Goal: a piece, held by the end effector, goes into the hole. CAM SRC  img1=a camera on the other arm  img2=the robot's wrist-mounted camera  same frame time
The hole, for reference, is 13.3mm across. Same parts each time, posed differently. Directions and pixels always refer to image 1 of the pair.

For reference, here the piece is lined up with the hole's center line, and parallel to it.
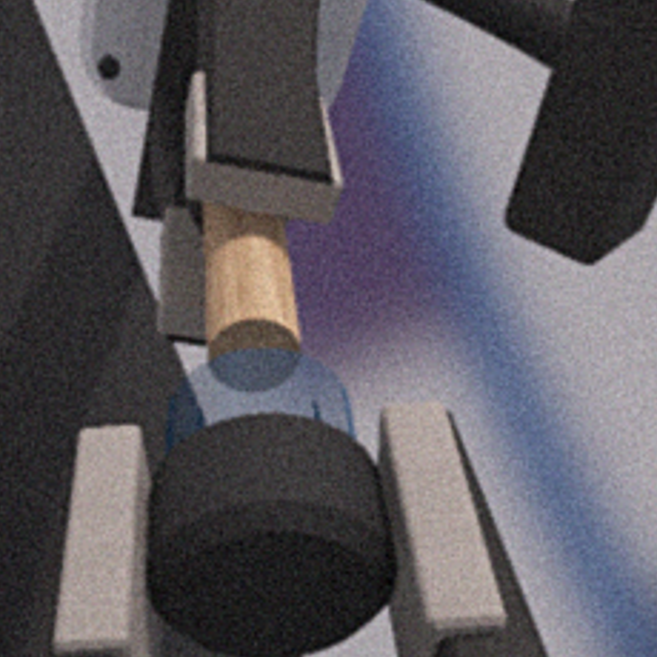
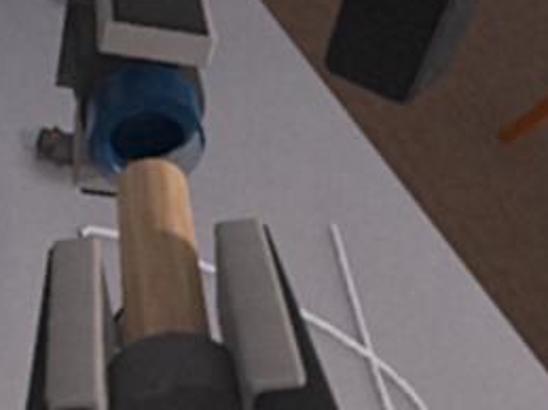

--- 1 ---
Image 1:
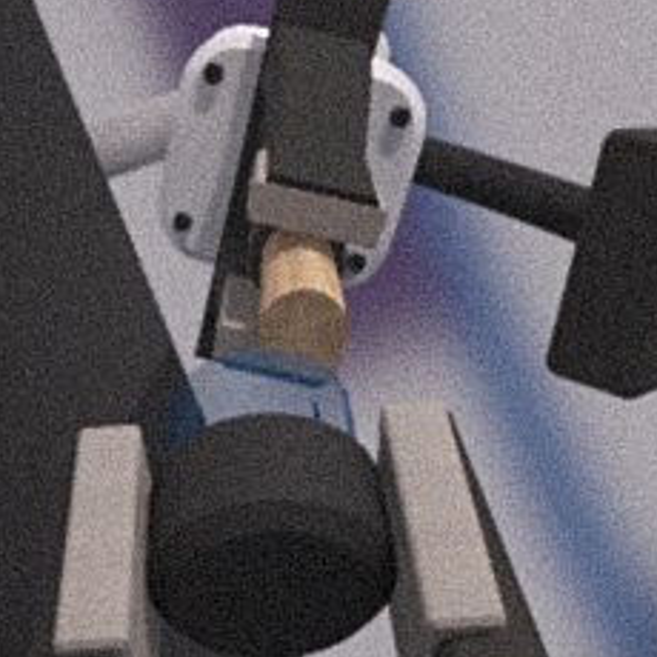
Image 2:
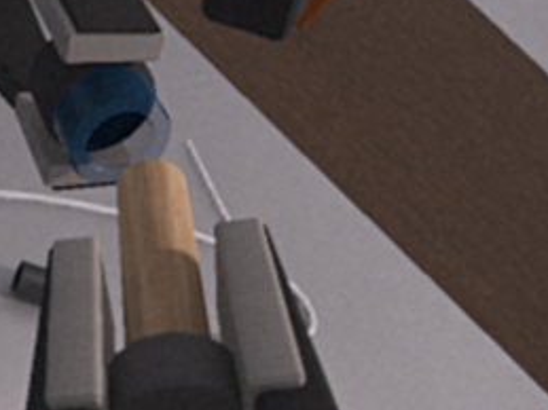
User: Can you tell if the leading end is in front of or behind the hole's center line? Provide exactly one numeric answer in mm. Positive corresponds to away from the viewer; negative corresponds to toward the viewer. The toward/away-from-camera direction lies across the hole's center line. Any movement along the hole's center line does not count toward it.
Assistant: +3.4
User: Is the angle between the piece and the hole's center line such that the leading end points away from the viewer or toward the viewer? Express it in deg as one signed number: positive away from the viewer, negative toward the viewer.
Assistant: -18.4
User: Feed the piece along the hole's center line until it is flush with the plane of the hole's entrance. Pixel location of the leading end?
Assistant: (318, 437)

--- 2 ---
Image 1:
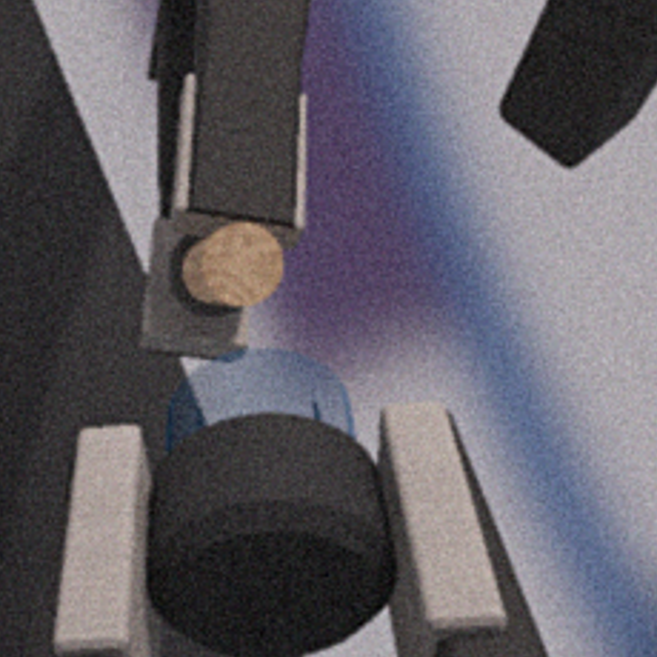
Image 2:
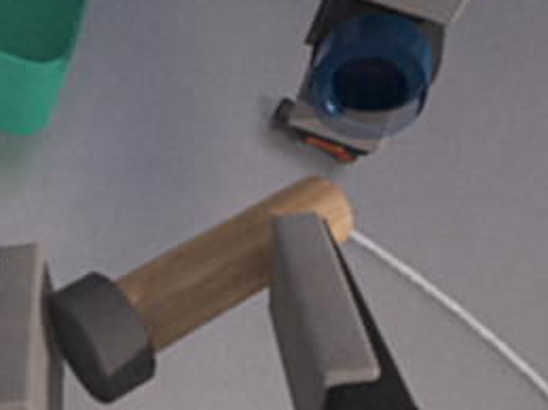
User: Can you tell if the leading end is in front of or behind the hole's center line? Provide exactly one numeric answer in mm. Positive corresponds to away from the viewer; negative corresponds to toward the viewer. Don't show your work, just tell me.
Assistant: +1.8
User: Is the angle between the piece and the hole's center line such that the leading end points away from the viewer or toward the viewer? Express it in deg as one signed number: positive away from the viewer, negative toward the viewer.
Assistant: -34.1
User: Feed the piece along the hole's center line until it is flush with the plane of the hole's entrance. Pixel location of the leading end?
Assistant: (254, 433)

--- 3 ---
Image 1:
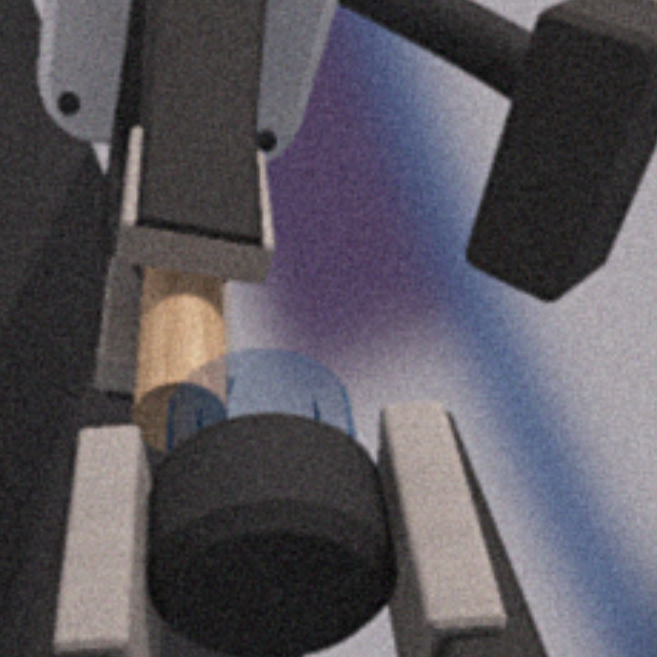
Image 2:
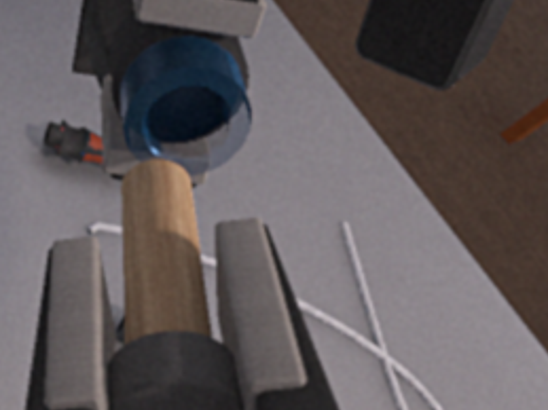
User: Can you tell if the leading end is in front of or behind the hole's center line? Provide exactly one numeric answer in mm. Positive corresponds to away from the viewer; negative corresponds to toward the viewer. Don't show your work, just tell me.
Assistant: +3.9
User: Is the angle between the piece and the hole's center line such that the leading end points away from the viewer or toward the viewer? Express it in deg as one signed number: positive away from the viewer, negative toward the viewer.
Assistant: -1.3
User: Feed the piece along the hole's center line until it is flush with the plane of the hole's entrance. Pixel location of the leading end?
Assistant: (180, 449)

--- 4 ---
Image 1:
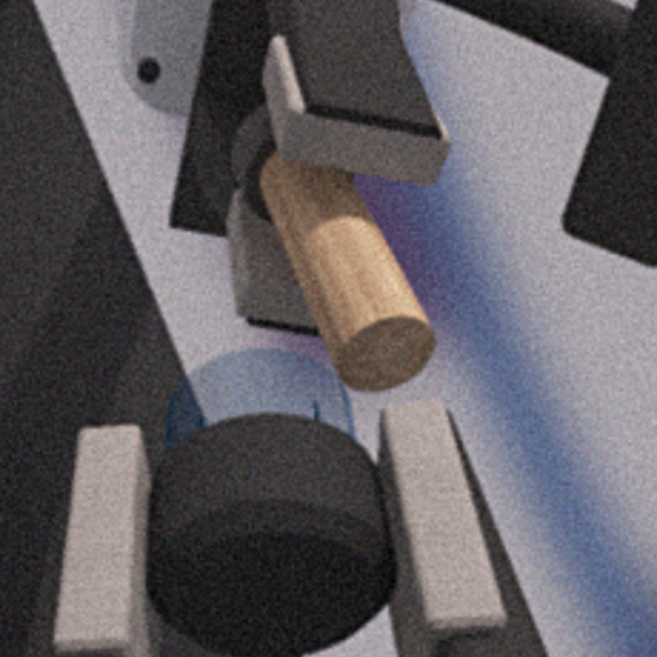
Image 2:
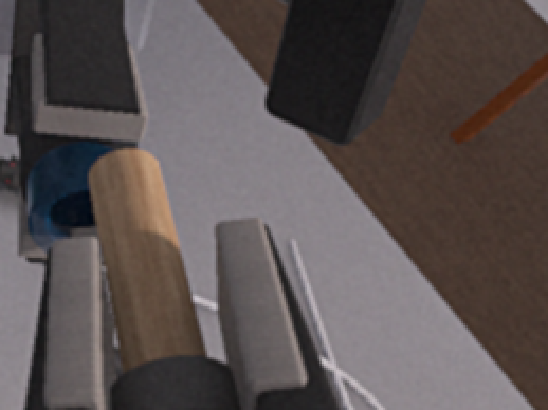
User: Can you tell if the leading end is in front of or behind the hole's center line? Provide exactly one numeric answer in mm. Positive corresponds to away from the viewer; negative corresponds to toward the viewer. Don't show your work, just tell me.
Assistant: -2.0
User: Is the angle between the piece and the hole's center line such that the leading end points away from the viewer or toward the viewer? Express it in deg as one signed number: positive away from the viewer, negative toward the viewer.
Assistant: +6.3
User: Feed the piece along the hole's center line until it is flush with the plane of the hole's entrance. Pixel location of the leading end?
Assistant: (392, 385)

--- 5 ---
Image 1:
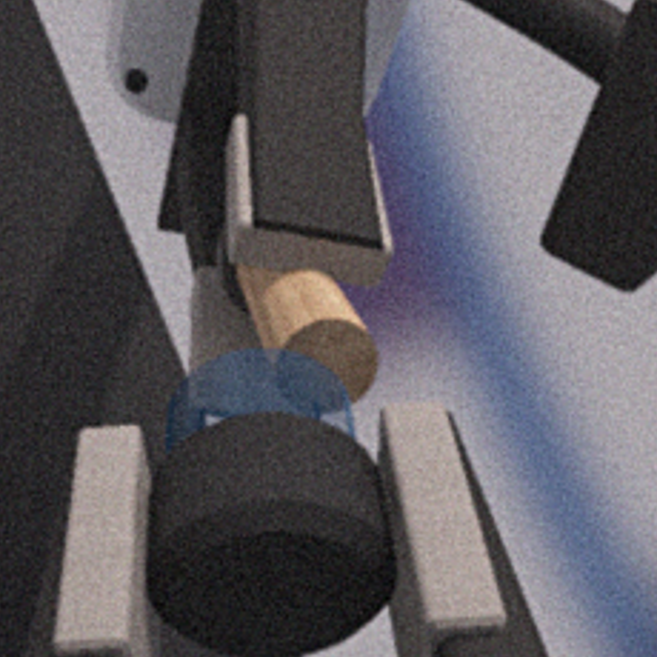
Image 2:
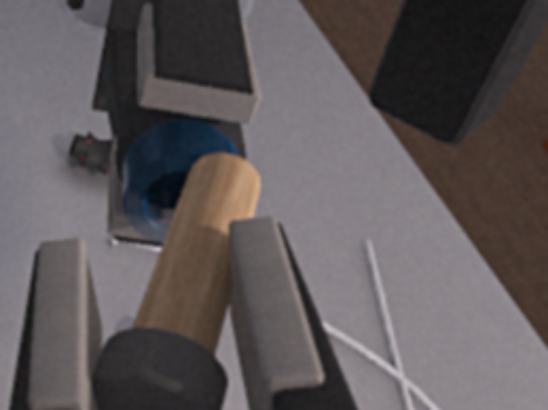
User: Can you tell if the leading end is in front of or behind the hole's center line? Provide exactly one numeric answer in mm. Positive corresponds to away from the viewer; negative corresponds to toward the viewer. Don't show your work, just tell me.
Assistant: -4.1
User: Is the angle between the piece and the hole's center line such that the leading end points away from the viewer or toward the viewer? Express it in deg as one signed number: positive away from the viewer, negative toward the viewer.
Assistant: -15.3
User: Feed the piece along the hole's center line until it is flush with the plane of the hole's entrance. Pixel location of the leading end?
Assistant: (329, 383)
